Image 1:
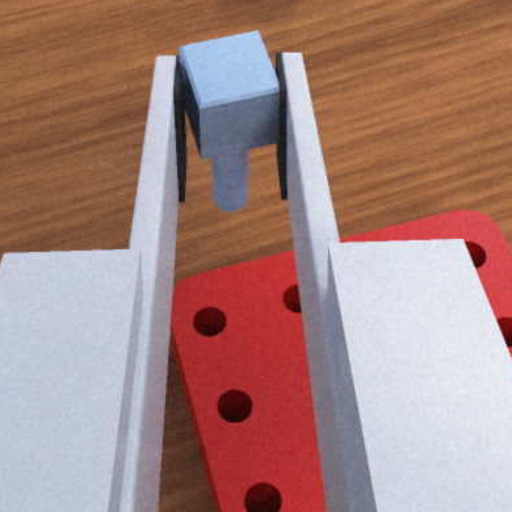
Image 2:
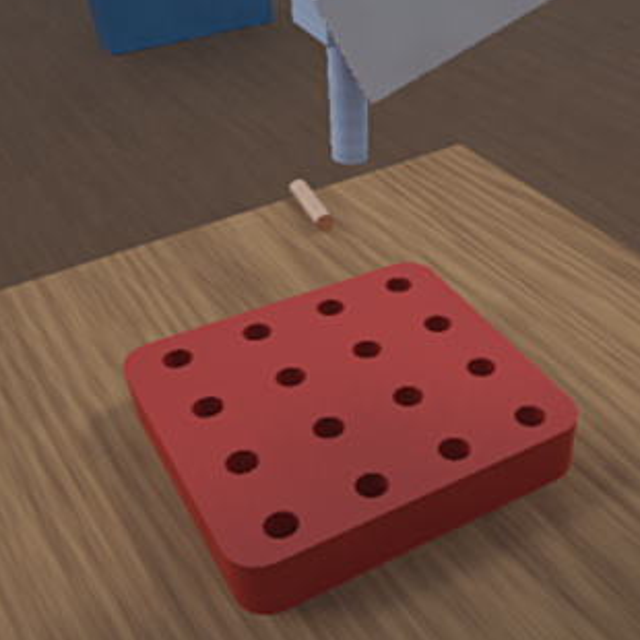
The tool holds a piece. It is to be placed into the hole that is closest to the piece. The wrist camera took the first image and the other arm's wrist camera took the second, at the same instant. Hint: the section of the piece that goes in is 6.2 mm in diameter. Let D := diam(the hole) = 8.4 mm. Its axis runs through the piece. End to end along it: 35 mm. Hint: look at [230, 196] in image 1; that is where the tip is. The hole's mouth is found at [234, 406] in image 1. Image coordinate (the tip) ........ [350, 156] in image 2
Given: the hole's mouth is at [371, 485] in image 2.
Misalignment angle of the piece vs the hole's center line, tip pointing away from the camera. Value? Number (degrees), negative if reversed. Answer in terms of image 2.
-1.3
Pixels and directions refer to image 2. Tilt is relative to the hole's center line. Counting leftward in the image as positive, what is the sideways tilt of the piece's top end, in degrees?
-2.3°
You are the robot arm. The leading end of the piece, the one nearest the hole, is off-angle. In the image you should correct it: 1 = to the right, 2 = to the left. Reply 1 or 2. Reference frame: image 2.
1
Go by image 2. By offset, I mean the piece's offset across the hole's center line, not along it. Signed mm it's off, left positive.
-1 mm
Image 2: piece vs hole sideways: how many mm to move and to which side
1 mm, left
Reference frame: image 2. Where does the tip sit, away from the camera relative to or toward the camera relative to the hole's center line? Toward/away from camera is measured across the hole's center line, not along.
Away
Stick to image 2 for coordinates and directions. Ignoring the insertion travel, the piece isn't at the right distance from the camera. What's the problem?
It's too far from the camera.
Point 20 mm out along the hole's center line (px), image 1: [233, 366]
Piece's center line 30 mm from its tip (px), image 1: [229, 86]
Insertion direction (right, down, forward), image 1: [0.01, 0.65, 0.76]
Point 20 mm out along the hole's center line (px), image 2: [367, 424]
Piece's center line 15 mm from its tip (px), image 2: [347, 69]
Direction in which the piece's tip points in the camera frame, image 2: [-0.06, 0.75, 0.66]
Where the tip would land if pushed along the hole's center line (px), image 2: [374, 482]
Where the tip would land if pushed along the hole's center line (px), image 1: [237, 409]
